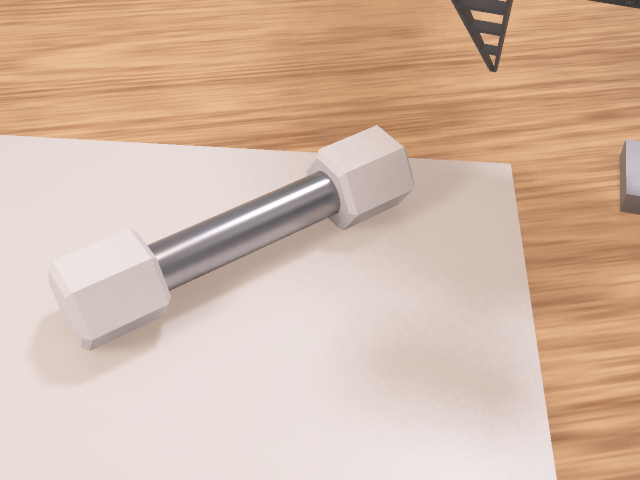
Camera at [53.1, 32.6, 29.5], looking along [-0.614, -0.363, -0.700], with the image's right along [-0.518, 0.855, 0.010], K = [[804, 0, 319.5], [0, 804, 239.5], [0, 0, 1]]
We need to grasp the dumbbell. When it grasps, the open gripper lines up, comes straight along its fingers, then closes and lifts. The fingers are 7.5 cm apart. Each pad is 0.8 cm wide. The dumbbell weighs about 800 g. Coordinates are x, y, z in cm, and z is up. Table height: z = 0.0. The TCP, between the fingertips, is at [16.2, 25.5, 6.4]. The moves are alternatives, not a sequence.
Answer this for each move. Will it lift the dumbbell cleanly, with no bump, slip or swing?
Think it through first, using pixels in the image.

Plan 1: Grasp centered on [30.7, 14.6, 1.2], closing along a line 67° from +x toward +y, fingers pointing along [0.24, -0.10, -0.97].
Open fingertips: [200, 204] and [279, 291]
Their height above the table: 1.2 cm
Way in: clear.
The fingers overlap it by 2.1 cm from their tips.
Width at the pads: 2.3 cm
Once gripped, the pads press on it head-on.
Weight: about 800 g
Center of mass: [244, 229]
The pads can hold that.
Answer: Yes

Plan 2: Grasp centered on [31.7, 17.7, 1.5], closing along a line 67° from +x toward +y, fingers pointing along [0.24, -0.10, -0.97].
Open fingertips: [237, 233] and [325, 328]
Their height above the table: 1.5 cm
Way in: a finger hits the dumbbell at [249, 203].
Answer: No

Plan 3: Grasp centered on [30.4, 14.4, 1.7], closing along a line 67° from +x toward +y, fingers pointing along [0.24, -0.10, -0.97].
Open fingertips: [201, 192] and [281, 278]
Their height above the table: 1.7 cm
Way in: clear.
The fingers overlap it by 1.6 cm from their tips.
Width at the pads: 2.3 cm
Once gripped, the pads press on it head-on.
Weight: about 800 g
Center of mass: [244, 229]
The pads can hold that.
Answer: Yes
